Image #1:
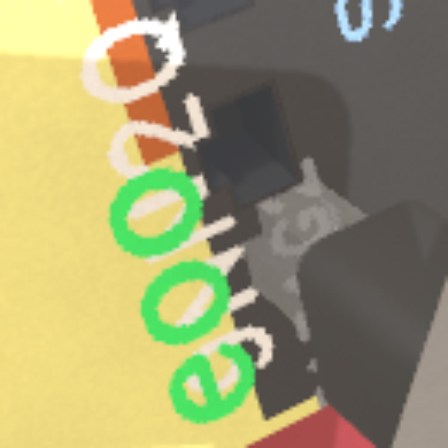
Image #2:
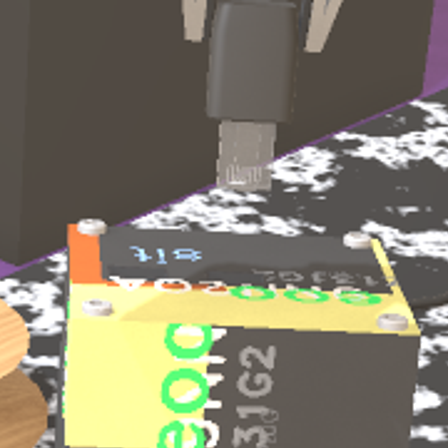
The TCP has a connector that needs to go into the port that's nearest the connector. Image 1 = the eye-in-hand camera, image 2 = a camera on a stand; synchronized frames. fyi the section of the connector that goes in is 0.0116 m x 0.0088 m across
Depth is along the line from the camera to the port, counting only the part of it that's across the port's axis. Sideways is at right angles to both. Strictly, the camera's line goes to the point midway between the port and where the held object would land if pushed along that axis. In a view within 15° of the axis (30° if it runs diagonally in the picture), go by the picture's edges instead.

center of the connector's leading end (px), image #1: (296, 241)
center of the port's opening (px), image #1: (254, 146)
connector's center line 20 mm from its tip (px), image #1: (403, 326)
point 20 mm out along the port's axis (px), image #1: (334, 219)
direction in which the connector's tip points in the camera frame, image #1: [-0.58, -0.36, 0.74]
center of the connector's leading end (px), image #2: (243, 187)
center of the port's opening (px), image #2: (236, 276)
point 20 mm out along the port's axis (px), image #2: (243, 188)
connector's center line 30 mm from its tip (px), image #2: (253, 47)
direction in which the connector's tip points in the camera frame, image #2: [-0.05, 0.94, 0.35]
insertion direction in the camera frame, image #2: [-0.05, 0.91, 0.42]
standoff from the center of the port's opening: 21.6 mm
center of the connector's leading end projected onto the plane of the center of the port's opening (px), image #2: (235, 282)
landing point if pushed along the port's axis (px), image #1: (213, 160)
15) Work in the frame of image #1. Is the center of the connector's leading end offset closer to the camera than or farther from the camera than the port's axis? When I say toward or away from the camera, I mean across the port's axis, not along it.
closer
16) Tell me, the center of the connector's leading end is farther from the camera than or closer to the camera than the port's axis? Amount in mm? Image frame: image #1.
closer, 2.5 mm
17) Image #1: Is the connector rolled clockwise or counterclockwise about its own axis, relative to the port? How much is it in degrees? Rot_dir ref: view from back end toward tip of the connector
clockwise, 3 degrees
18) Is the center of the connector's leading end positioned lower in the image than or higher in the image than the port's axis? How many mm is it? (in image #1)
lower, 4.1 mm
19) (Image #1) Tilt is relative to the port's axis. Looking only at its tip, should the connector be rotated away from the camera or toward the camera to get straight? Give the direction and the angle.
Away from the camera, 2°
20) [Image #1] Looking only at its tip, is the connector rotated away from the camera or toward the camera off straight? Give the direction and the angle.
Toward the camera, 2°
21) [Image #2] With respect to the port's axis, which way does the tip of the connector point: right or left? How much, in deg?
0 degrees
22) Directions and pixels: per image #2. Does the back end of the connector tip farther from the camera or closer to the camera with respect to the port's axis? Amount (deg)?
farther, 4 degrees
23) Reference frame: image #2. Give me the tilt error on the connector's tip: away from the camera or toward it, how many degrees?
Toward the camera, 4°
